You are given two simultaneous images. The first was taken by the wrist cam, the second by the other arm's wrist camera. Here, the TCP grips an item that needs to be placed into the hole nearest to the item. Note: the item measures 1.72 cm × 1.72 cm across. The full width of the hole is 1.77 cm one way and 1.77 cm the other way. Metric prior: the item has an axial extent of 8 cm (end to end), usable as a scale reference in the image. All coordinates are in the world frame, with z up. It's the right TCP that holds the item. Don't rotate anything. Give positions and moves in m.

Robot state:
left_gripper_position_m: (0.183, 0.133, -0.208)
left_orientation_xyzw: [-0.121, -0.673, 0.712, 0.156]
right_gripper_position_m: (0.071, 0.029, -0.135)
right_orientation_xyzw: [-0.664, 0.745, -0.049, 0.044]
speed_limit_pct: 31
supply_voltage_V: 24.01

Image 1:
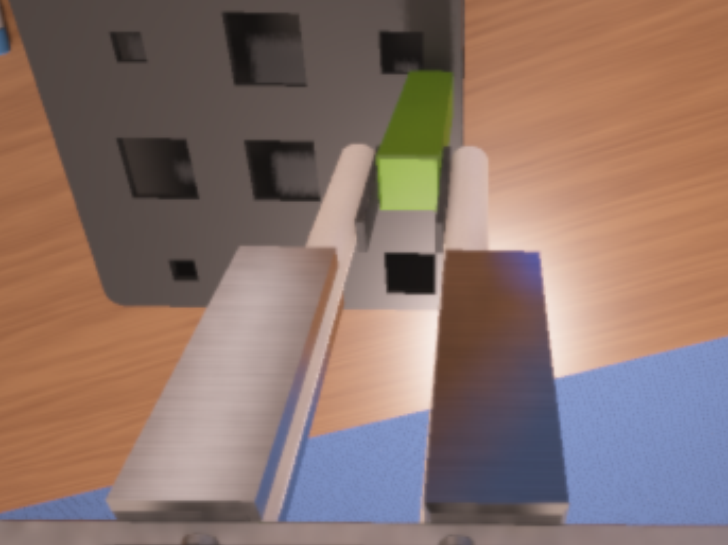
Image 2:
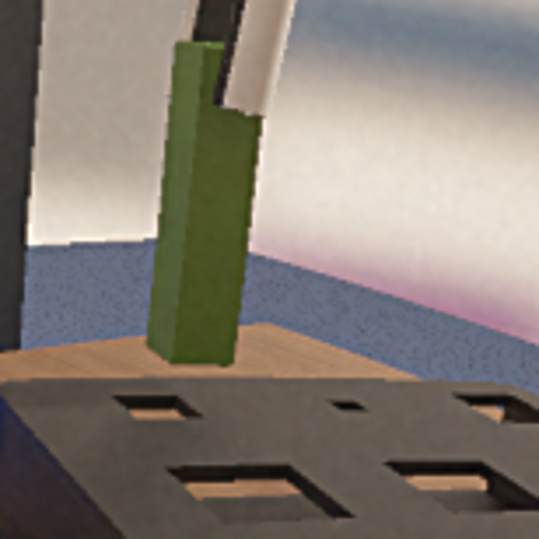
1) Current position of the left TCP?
(0.183, 0.133, -0.208)
